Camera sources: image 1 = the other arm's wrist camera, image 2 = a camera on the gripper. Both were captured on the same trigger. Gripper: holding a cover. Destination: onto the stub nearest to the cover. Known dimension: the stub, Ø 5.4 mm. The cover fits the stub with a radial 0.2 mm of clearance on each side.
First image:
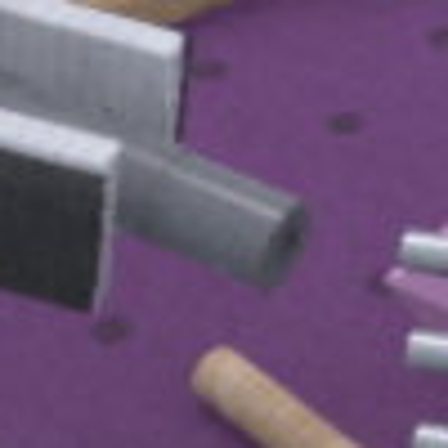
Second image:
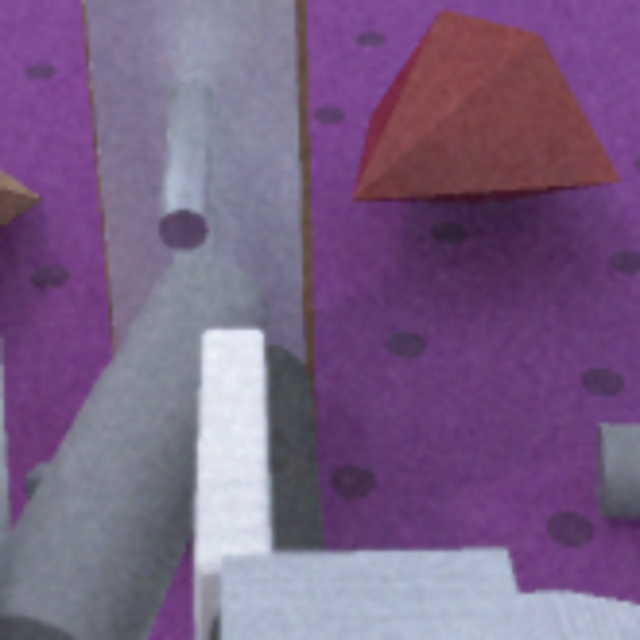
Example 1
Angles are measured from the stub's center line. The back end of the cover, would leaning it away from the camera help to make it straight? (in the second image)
Yes
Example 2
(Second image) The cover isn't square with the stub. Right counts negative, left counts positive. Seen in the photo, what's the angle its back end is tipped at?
14°
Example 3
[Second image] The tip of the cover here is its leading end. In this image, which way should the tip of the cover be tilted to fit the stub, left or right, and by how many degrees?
Left, 14 degrees
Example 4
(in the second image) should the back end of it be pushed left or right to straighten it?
right
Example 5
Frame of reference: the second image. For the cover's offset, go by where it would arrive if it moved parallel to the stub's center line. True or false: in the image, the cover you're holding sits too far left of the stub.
False
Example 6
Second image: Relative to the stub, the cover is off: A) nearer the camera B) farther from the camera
A
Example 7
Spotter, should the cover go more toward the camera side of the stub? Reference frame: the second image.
No
